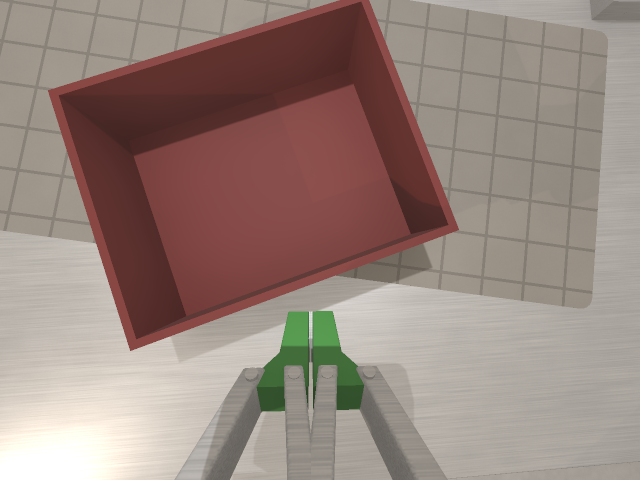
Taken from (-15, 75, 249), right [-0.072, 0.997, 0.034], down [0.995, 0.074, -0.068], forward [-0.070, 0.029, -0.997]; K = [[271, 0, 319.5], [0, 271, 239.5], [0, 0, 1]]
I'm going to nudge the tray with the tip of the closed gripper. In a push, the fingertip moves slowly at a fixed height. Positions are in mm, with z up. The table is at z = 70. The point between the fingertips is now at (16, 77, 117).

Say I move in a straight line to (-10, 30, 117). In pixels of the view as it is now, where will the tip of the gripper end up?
(216, 262)

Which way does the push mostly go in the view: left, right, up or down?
left

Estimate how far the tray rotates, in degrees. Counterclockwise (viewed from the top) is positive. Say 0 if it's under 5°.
-20
